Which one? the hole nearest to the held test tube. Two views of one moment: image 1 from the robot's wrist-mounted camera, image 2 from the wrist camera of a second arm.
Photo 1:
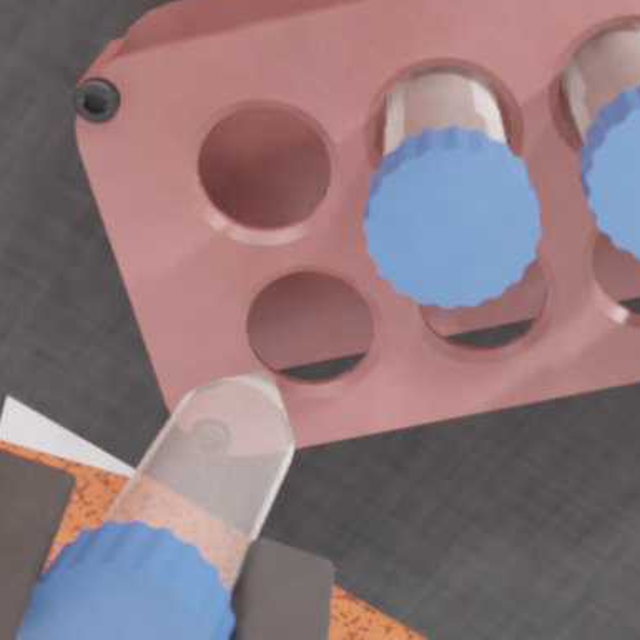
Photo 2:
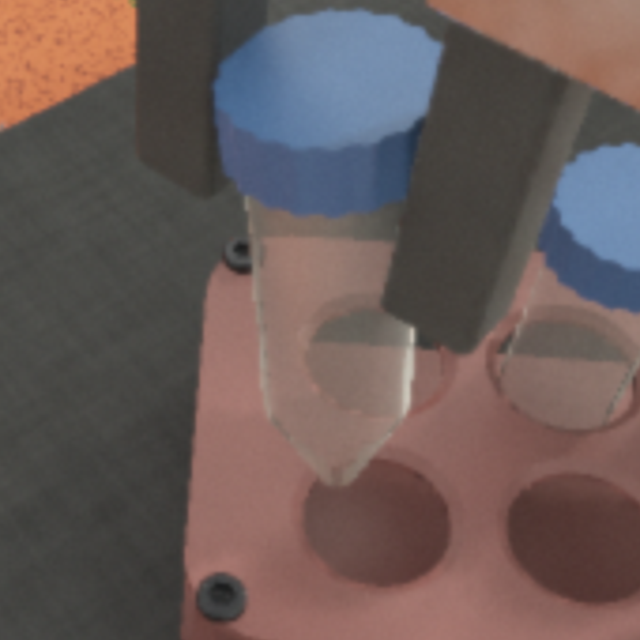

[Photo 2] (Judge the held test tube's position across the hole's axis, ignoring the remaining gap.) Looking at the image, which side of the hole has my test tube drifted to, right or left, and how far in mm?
Left, 6.8 mm

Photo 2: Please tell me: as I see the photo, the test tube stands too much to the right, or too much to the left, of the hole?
Too much to the left

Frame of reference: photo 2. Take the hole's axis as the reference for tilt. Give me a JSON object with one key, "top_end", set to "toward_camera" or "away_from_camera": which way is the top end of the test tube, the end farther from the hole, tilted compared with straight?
{"top_end": "away_from_camera"}

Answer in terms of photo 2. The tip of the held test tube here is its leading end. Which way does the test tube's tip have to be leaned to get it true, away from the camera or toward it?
Away

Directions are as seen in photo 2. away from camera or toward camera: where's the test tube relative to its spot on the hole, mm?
toward camera, 2.5 mm

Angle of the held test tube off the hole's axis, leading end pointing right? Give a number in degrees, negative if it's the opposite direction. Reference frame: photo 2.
+9

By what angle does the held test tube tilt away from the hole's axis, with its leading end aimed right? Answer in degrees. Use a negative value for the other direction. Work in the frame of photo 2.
+9
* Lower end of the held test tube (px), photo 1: (261, 384)
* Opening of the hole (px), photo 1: (309, 332)
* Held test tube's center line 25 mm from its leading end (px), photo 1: (214, 469)
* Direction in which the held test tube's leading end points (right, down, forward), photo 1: [0.18, -0.28, 0.94]
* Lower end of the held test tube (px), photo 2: (337, 474)
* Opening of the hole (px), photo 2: (378, 515)
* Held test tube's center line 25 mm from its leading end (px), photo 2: (335, 345)
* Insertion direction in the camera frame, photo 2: [0.02, 0.54, 0.84]
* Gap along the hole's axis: 11.7 mm
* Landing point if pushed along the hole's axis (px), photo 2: (327, 517)
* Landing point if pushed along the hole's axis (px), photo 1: (268, 346)

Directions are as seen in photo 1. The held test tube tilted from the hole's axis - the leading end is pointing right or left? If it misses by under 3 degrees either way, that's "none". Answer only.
Right

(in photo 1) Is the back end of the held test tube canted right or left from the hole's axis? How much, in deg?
9 degrees left

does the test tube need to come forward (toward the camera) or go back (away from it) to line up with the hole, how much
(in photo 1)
forward, 3.7 mm

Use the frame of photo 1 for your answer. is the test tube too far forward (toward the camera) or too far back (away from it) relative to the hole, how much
too far back, 3.7 mm
